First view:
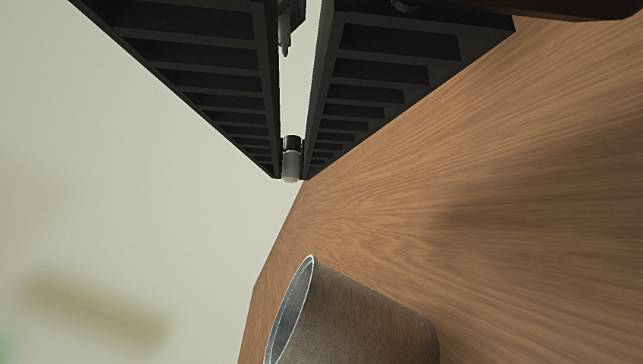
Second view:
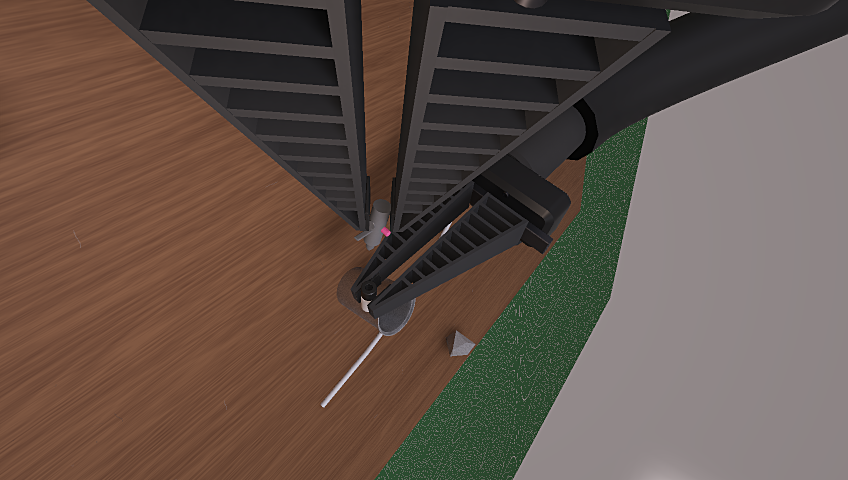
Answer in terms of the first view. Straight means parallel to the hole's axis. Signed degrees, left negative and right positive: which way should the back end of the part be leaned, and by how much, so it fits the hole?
+6°
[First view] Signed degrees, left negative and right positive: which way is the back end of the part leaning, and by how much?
-6°
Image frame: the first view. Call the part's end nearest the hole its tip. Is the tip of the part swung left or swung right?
It's swung right.
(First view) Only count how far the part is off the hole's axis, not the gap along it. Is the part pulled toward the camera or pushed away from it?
pushed
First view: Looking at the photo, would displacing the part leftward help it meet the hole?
No
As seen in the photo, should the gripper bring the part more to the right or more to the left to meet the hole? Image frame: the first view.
It should bring it more to the right.
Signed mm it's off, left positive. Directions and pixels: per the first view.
7.5 mm
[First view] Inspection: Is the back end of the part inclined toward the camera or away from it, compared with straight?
The back end is inclined 10° toward the camera.
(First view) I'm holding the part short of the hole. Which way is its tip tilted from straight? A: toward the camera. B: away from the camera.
B
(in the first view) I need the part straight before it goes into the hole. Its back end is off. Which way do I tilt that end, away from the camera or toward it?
Away from the camera.
